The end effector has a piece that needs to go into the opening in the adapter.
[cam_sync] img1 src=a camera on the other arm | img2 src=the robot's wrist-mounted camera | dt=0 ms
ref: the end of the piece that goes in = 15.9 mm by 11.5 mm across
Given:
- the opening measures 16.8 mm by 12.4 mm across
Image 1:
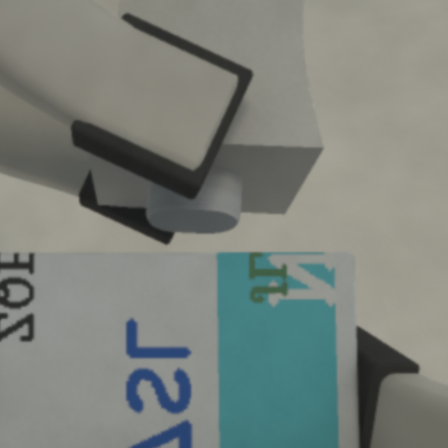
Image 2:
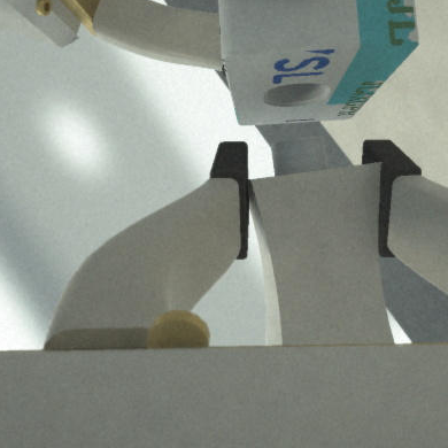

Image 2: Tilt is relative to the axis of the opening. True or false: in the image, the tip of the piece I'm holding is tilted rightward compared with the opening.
False
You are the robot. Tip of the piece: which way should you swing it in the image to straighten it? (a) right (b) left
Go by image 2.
a
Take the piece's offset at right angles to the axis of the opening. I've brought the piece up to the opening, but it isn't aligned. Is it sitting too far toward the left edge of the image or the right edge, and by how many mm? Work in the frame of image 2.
The left edge, 0.7 mm
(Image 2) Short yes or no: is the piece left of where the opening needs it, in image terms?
Yes
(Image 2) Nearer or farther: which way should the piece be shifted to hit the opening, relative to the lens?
Nearer
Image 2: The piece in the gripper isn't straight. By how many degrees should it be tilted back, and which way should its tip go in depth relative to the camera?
5°, tip away from the camera
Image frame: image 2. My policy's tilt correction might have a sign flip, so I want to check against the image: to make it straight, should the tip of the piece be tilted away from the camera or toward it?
The tip should be tilted away from the camera.
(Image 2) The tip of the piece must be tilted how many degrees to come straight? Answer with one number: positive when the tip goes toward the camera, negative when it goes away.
-5°
